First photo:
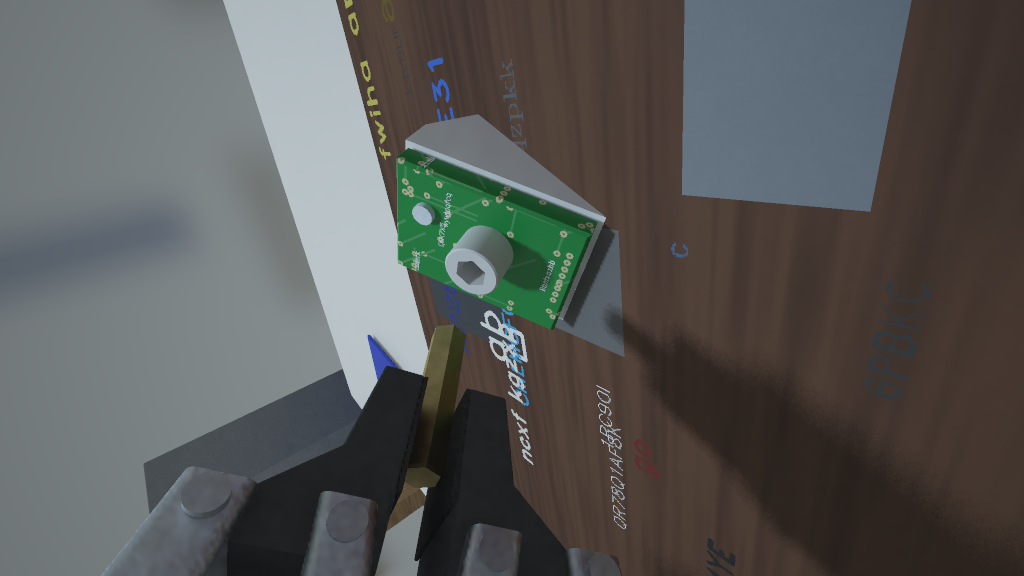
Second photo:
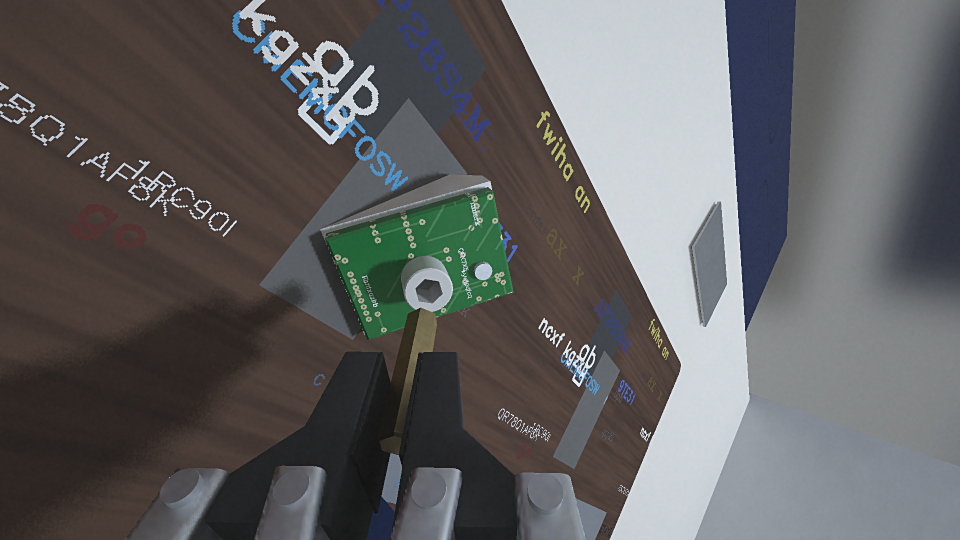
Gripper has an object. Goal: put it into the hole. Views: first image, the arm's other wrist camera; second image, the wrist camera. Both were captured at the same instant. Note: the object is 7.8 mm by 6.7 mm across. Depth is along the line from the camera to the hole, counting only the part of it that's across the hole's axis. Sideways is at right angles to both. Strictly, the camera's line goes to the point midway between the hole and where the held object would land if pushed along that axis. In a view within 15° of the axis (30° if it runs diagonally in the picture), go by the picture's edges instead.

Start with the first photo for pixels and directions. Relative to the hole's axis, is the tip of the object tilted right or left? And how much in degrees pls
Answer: 15 degrees left

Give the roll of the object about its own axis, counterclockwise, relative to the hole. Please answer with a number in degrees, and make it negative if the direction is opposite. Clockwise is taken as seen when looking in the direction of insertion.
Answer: -10

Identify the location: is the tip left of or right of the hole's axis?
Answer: right

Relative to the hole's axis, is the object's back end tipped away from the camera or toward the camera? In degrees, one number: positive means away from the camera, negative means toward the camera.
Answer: -15

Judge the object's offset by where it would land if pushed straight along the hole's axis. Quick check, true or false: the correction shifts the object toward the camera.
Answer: True
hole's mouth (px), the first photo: (470, 273)
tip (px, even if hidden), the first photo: (449, 335)
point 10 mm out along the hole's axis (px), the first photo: (451, 300)
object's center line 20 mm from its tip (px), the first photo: (433, 410)
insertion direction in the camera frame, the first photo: [0.37, -0.63, 0.68]
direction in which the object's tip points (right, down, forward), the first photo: [0.03, -0.60, 0.80]
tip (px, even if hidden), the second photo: (422, 317)
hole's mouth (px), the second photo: (428, 291)
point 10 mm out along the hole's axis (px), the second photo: (434, 307)
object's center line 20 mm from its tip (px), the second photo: (409, 385)
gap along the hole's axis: 17.4 mm
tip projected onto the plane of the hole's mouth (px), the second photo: (415, 288)
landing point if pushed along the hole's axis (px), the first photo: (482, 285)

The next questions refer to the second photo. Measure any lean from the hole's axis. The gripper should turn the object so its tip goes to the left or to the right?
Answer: So the tip goes to the left.

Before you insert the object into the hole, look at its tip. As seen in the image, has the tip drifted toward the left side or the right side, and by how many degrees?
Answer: The right side, 18 degrees
